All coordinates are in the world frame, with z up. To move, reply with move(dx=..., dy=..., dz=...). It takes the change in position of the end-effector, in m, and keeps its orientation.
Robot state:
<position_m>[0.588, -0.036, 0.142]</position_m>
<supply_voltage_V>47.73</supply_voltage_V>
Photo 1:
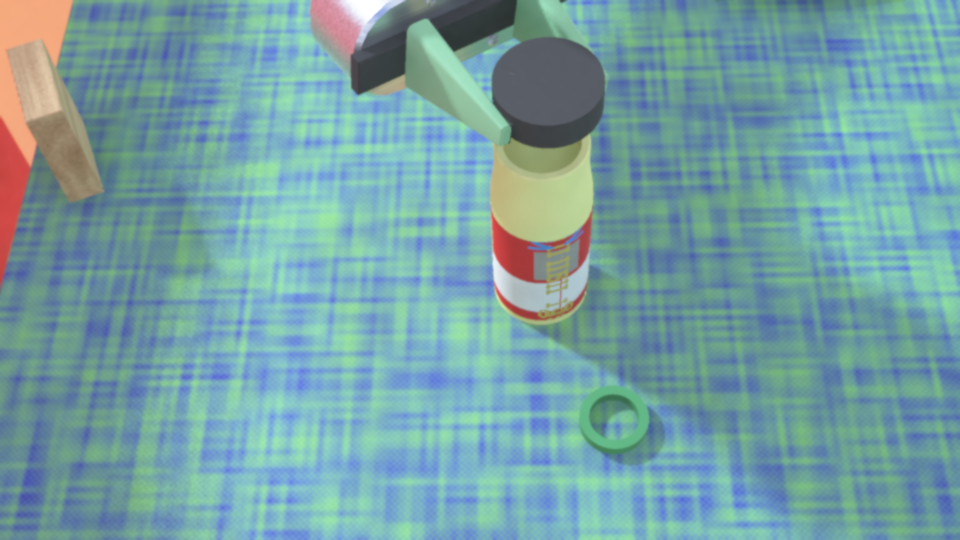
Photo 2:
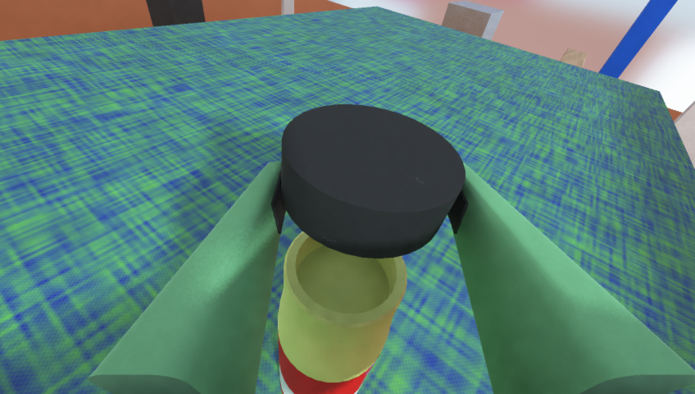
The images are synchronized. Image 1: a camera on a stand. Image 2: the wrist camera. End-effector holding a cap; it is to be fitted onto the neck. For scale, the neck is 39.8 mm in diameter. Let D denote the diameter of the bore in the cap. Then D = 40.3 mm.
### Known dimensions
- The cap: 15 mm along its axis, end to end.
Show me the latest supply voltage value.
47.73 V
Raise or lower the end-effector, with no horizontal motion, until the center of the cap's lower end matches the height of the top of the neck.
move(dx=0.000, dy=0.000, dz=-0.027)
